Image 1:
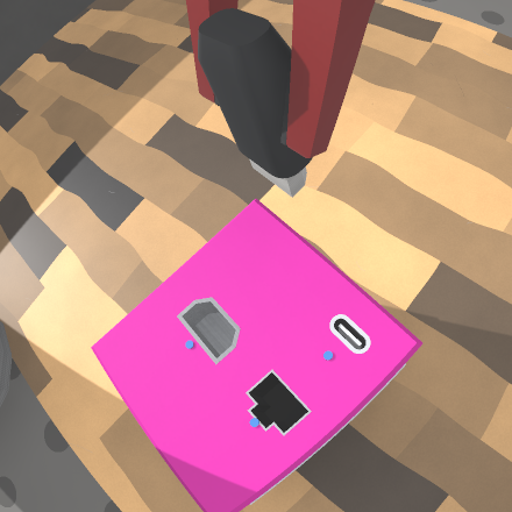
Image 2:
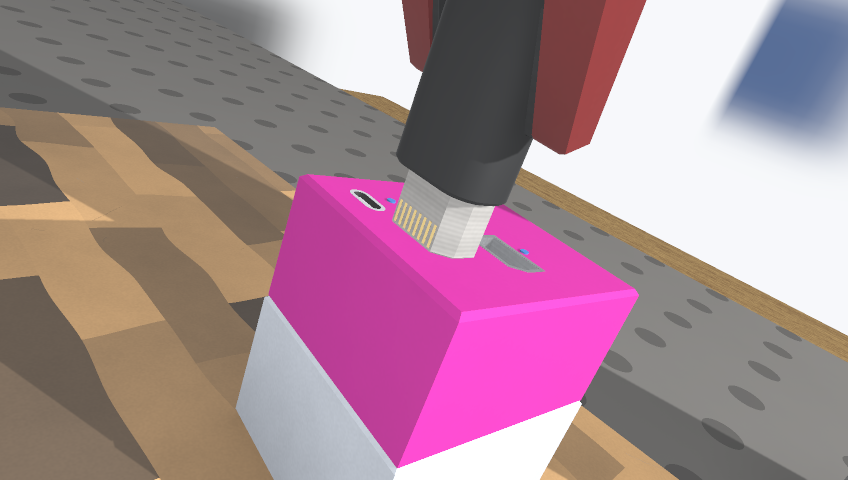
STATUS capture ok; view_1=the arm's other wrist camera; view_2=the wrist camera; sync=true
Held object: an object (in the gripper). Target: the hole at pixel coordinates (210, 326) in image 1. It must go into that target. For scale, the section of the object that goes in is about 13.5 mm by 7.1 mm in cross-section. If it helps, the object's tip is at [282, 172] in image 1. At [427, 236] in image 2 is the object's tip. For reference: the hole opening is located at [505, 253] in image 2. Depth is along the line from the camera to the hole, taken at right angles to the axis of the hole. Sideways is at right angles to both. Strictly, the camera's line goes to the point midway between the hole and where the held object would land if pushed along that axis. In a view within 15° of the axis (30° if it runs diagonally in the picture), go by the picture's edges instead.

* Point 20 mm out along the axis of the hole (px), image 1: [177, 300]
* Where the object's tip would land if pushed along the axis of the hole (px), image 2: [406, 294]
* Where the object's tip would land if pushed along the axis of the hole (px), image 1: [289, 195]

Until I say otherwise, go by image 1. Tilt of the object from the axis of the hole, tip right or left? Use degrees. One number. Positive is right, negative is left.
0
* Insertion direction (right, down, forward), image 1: [0.32, 0.48, 0.82]

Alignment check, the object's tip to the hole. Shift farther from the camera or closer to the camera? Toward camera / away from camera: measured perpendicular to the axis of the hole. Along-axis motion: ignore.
Closer

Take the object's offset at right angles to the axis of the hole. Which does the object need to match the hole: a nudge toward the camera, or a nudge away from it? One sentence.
It needs a nudge toward the camera.
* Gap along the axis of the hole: 10.3 mm
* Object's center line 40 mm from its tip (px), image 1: [236, 34]
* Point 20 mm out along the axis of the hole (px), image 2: [542, 167]
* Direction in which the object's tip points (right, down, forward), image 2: [-0.32, 0.88, 0.36]

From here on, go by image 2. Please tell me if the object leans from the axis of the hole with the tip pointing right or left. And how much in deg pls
0 degrees

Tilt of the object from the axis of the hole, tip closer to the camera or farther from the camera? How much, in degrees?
0 degrees
